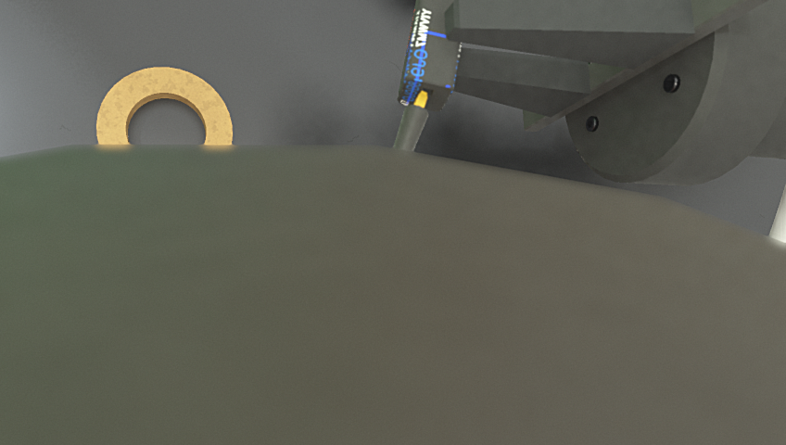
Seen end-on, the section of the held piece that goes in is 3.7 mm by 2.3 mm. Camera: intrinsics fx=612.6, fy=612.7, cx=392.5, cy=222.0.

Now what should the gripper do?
Tilt the held piece's tail end 9° right, pivoting on its tip. Twist it 3° counterclockwise, as seen from its tail end. Move the held piece 1 mm right and 1 mm closer to the camera. Then push it straight in.

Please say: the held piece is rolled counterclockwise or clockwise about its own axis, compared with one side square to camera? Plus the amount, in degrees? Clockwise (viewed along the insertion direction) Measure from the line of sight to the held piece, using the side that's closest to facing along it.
Can't tell exactly from this view: probably between 18° clockwise and 15° counterclockwise. A closer look or another angle would help.

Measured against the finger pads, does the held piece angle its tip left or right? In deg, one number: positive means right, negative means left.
15

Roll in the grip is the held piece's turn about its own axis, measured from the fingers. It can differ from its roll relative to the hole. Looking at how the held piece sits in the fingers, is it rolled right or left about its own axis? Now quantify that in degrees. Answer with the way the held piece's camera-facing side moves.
Can't tell exactly from this view: probably between 2° right and 35° right. A closer look or another angle would help.

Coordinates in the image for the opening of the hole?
(427, 92)

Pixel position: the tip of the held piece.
(423, 93)

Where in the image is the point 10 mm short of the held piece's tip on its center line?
(410, 128)

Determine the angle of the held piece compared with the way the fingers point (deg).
66°

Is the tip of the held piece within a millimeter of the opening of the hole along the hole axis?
Yes

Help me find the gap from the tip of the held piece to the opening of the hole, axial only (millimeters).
0 mm

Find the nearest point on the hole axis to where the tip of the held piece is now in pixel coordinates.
(427, 93)

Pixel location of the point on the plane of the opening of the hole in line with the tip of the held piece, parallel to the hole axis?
(423, 92)

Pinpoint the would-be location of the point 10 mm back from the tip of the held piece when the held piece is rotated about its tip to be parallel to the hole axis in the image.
(416, 130)
